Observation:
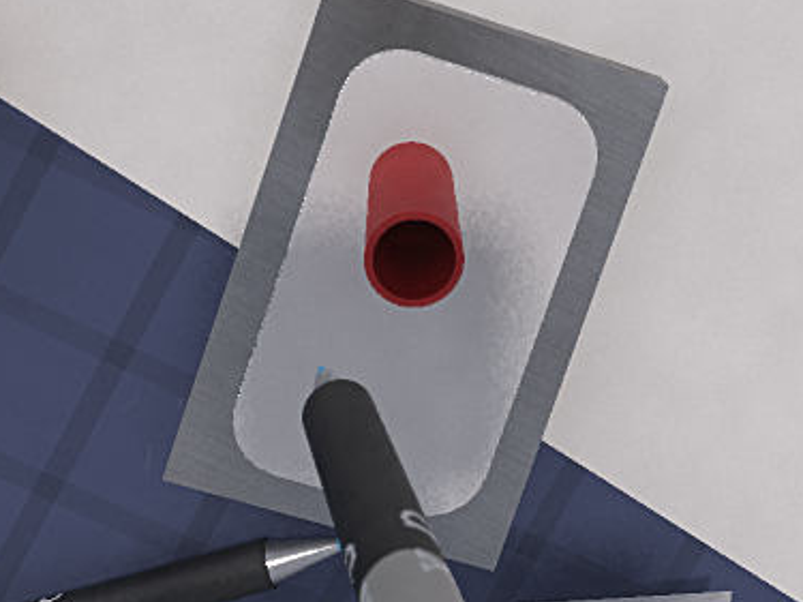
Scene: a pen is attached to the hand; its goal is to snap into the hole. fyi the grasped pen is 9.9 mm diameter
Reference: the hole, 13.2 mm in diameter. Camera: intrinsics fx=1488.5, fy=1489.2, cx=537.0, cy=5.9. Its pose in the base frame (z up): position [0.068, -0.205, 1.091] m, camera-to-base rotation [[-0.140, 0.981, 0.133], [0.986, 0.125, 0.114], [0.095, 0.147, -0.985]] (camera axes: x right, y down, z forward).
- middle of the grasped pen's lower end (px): (321, 369)
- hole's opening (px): (414, 259)
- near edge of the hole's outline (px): (416, 219)
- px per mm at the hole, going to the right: 6.4
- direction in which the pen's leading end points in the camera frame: [-0.27, -0.10, 0.96]
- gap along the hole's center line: 14.3 mm
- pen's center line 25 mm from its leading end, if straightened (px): (312, 442)
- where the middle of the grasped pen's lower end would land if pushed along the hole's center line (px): (325, 333)
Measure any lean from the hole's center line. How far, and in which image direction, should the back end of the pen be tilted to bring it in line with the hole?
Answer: 9.9° to the left
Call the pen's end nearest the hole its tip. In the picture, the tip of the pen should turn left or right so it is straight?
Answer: right
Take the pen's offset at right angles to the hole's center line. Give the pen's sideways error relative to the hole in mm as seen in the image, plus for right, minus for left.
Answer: -13.3 mm
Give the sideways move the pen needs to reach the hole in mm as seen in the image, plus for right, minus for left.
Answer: +13.3 mm
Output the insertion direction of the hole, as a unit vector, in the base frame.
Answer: [0.00, 0.00, -1.00]
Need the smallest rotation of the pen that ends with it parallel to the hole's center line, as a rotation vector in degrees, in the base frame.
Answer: [10, 4, 0]
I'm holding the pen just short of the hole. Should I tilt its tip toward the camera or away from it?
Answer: Toward the camera.
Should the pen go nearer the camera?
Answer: Yes
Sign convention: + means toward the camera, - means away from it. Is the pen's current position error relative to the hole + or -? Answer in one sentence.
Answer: The error is -.
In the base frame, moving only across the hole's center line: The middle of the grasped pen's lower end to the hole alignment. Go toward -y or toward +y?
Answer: +y
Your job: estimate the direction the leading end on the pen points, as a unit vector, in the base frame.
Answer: [0.06, -0.17, -0.98]
